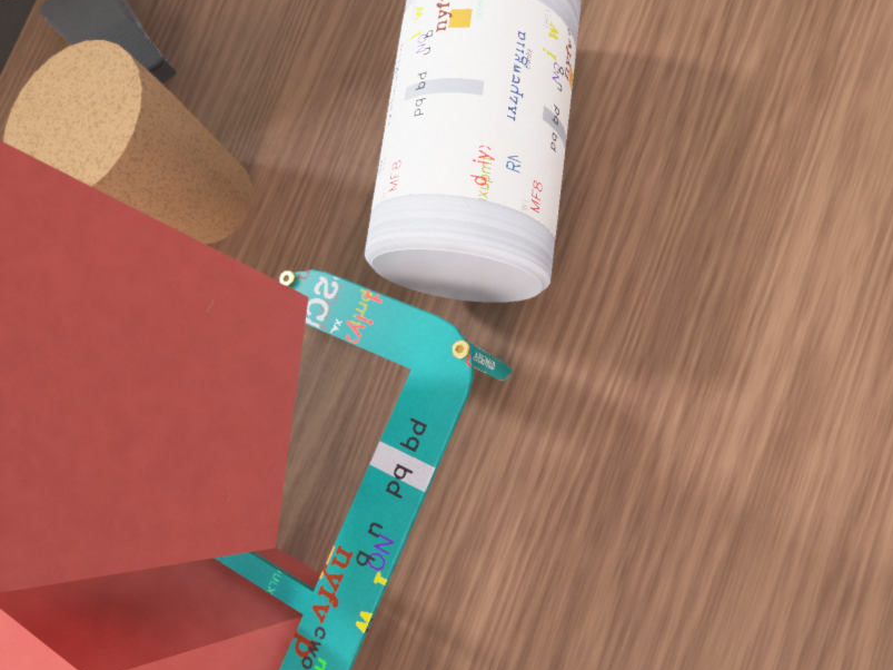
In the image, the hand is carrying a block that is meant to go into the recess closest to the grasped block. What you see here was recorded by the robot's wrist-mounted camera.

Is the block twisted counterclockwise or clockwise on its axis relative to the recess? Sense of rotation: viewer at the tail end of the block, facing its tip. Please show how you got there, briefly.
Across its tip, its midline runs from (198, 540) to (235, 296)
Matched to the recess, that would run from (162, 528) to (270, 303)
So it's rolled about 20° counterclockwise
=> counterclockwise
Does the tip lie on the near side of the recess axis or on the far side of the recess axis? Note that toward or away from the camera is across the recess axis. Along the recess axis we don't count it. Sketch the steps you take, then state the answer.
Tip at (217, 414), recess at (298, 445)
Gap along the axis ≈ 25.9 mm
Pushed straight in, it lands at (294, 425)
Its miss has a component of 7.2 px to the far side
Scale that way ≈ 3.42 px/mm
Offset = 7.2 / 3.42 = 2.1 mm
=> far side
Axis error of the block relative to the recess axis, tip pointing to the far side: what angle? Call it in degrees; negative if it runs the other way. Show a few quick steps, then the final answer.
If it were straight, the block would be seen about 43° from end-on
It's seen about 39° from end-on
Its tail end leans 43 - 39 = 4° to the near side, so its tip points to the far side
=> 4
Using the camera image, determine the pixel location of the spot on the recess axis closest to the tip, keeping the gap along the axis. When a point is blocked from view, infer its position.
(221, 437)
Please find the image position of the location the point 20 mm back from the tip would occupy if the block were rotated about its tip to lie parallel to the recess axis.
(136, 402)
